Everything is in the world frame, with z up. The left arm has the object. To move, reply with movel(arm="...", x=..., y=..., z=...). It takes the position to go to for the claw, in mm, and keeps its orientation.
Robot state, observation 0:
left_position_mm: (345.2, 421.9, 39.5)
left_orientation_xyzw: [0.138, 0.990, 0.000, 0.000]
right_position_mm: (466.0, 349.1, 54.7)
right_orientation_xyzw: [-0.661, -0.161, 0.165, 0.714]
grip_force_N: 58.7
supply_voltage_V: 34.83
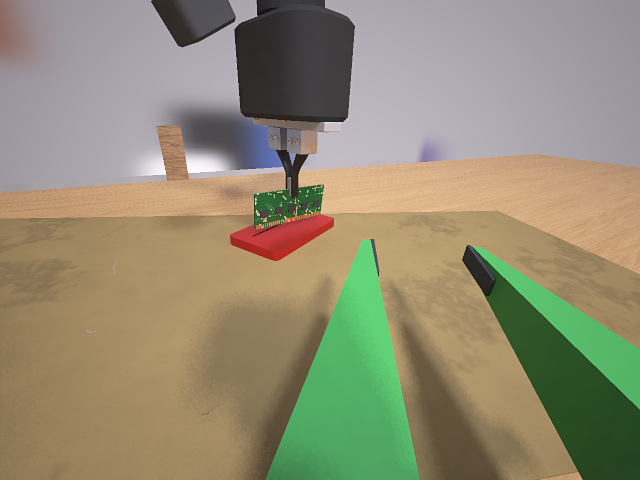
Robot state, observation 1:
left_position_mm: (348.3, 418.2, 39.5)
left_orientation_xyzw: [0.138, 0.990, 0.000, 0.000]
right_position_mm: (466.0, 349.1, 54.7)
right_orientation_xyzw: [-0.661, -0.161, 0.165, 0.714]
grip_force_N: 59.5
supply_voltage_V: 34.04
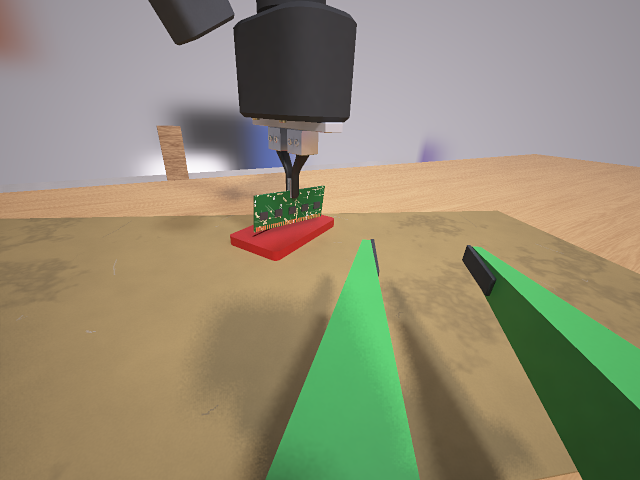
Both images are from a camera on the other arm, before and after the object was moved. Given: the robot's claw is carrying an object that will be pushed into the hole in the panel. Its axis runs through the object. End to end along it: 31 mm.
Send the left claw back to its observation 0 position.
movel(arm="left", x=345.2, y=421.9, z=39.5)
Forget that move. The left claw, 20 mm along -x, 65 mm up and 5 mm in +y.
movel(arm="left", x=328.3, y=423.2, z=104.5)
